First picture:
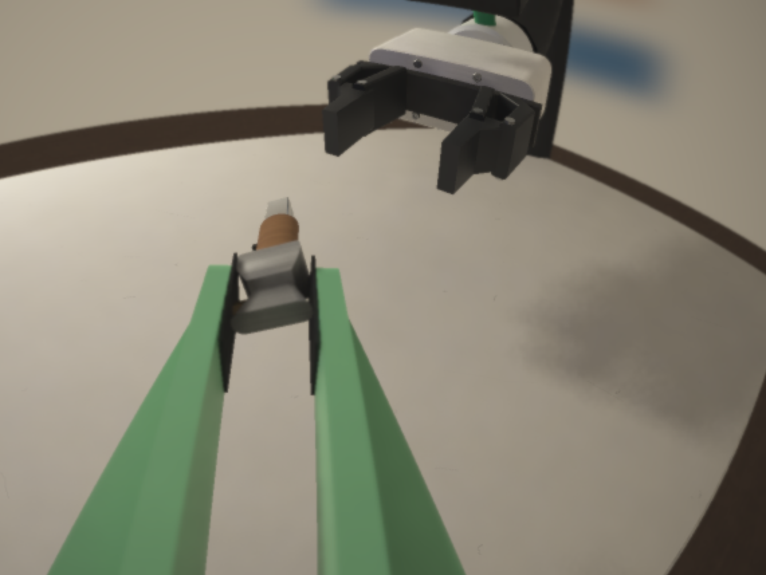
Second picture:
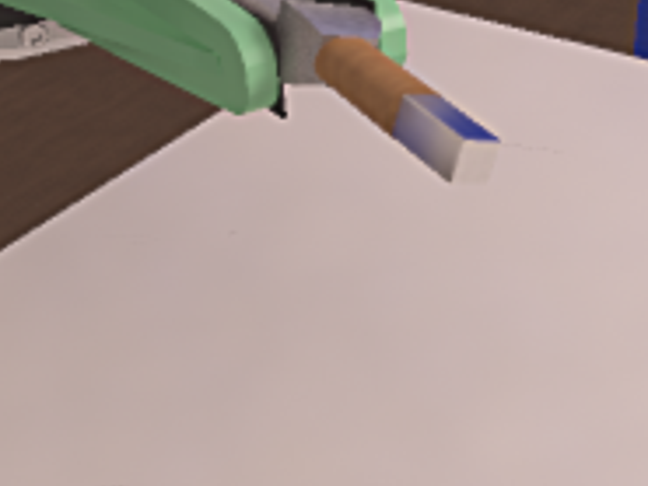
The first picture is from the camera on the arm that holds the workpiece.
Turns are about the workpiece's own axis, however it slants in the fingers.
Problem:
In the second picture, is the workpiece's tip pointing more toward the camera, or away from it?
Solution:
Toward
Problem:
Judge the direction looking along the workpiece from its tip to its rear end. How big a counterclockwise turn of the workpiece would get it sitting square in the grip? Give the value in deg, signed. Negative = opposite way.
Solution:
17
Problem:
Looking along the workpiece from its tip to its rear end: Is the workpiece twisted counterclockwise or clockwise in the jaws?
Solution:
Clockwise
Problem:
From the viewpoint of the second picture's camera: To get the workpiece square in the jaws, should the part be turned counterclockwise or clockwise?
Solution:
Counterclockwise
